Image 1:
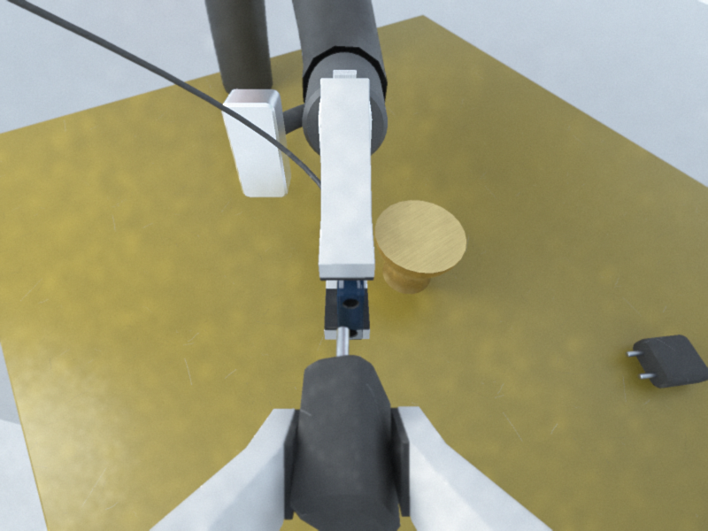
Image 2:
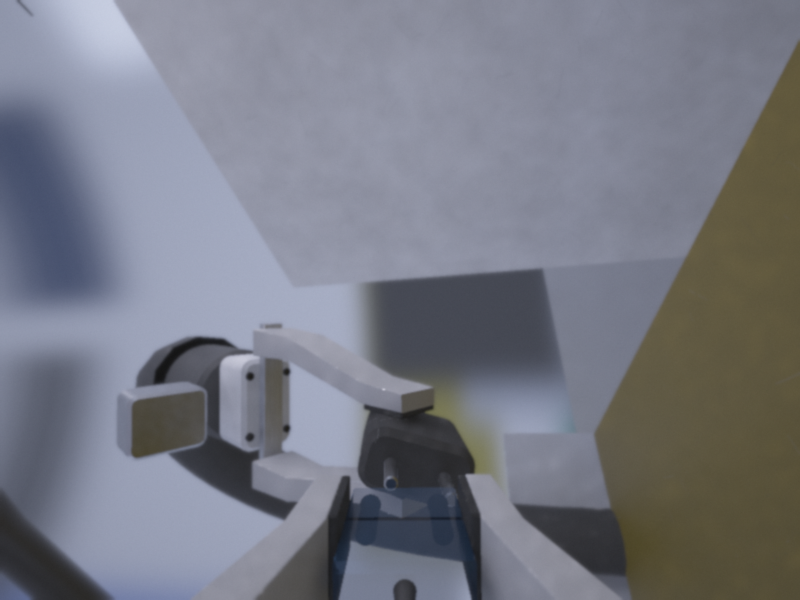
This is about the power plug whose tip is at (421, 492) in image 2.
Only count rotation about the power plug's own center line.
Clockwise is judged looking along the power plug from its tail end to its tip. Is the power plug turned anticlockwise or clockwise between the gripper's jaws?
anticlockwise
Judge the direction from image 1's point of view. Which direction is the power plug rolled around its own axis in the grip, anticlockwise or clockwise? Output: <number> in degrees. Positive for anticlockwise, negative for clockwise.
16
